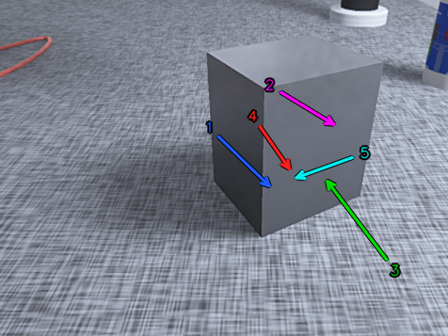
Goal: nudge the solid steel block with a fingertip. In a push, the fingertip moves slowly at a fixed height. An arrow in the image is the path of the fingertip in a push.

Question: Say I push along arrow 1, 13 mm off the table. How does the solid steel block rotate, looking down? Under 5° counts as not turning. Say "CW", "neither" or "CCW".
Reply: CCW
